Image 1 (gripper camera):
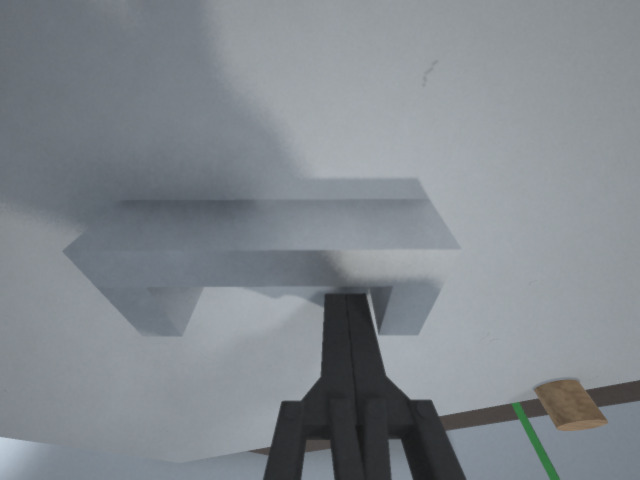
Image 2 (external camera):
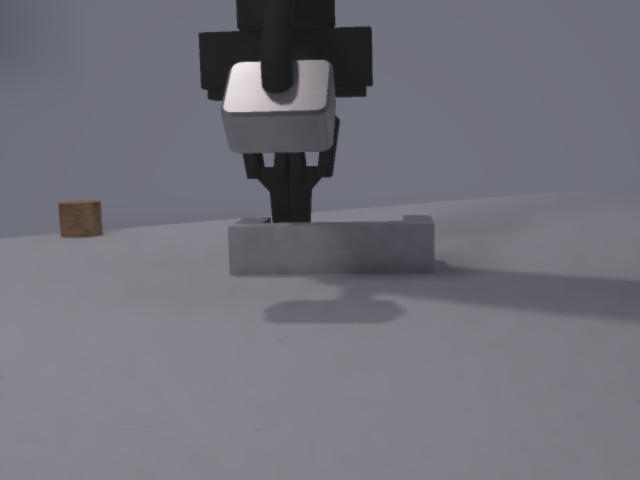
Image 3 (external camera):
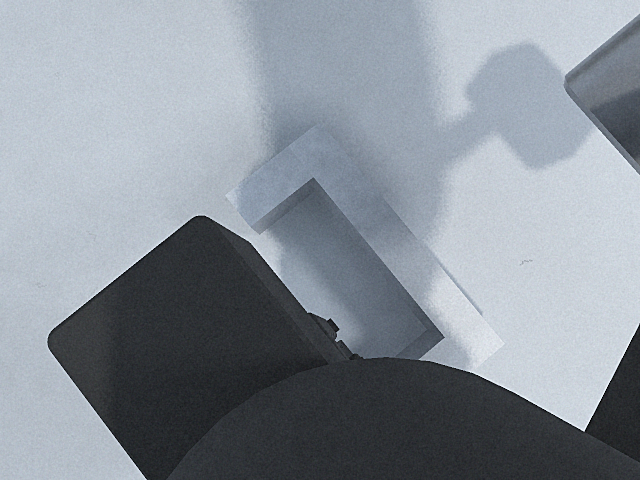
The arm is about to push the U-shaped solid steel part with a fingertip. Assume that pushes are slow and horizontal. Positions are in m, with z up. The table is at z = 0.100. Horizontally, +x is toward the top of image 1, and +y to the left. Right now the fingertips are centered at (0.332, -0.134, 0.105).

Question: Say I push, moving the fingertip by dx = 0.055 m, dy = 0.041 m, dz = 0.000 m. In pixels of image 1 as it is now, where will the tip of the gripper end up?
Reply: (231, 209)

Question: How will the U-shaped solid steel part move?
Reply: It slides along with almost no turn.
